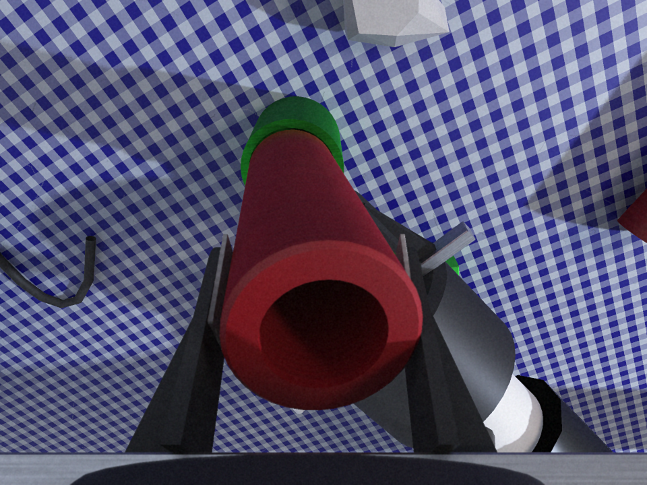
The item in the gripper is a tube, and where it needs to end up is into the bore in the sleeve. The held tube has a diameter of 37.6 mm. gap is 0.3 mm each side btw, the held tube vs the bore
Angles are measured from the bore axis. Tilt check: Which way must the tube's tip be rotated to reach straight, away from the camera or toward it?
The tip must be rotated 8.2° toward the camera.
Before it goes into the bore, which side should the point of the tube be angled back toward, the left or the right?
It should be angled back toward the right.
